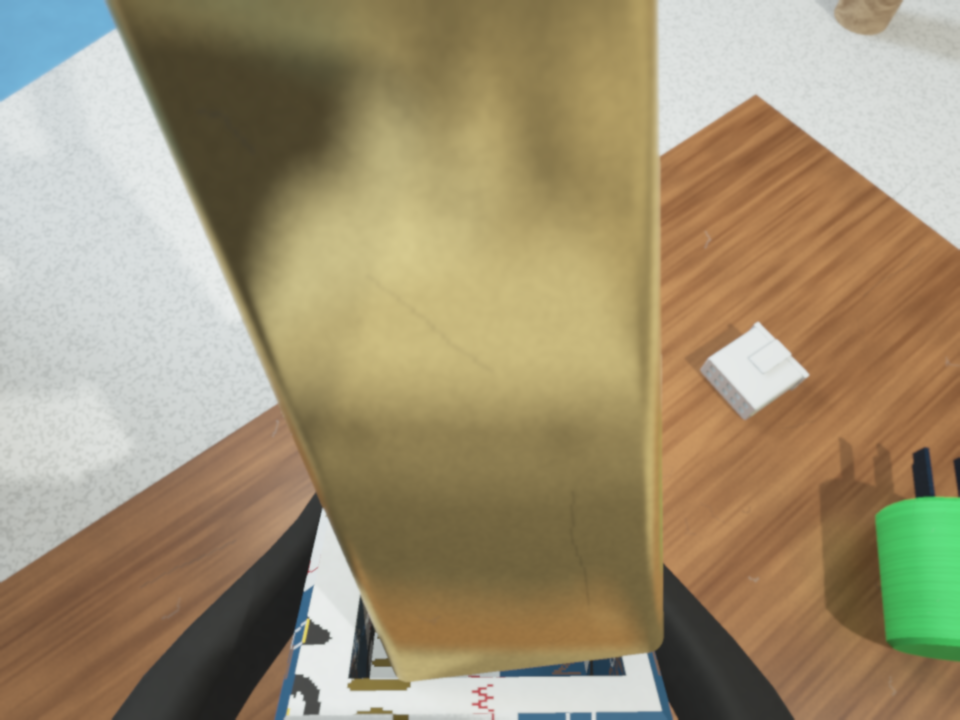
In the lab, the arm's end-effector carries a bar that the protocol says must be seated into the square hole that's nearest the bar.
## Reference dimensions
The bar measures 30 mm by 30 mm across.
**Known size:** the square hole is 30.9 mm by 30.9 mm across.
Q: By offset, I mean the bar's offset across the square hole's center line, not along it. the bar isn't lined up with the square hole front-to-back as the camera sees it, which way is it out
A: forward, toward the camera
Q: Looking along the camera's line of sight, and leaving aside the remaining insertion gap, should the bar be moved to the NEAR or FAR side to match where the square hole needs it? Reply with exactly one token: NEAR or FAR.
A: FAR
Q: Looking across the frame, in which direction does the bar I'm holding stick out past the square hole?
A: To the right.
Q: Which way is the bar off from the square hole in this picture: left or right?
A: right
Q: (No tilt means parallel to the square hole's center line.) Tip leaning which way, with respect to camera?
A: Away from the camera.
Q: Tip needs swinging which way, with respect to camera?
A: Toward the camera.
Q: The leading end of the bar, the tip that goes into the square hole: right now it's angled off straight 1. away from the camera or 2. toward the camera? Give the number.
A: 1
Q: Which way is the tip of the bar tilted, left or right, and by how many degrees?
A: Right, 11 degrees
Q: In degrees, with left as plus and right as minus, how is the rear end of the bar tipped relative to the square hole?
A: +11°
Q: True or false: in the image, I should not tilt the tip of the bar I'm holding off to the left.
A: False
